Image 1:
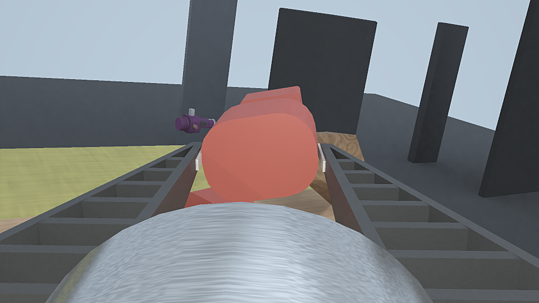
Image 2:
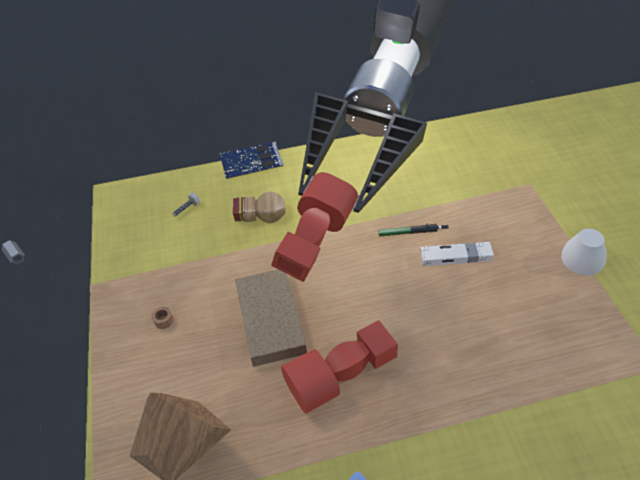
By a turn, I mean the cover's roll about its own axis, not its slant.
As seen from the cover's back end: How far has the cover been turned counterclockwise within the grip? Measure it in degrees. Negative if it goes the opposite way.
+10
